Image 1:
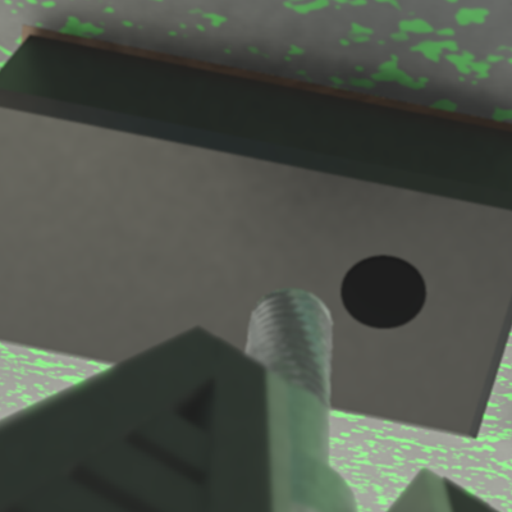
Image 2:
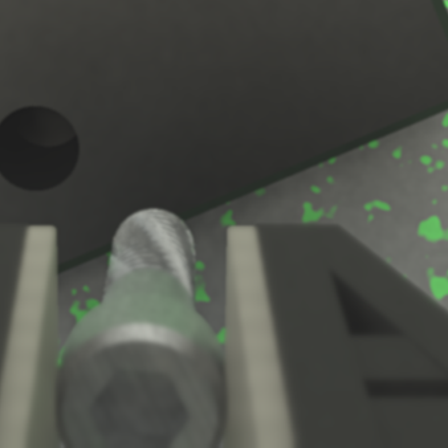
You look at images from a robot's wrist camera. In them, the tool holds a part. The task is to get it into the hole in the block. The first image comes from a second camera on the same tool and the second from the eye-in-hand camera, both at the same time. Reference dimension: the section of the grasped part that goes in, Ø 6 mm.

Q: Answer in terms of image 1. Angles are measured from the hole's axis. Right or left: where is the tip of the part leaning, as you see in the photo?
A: left

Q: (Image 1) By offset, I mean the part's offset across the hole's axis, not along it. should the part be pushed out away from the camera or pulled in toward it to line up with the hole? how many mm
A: pushed out away from the camera, 7.3 mm

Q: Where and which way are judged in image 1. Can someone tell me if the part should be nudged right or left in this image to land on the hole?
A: It should be nudged right.
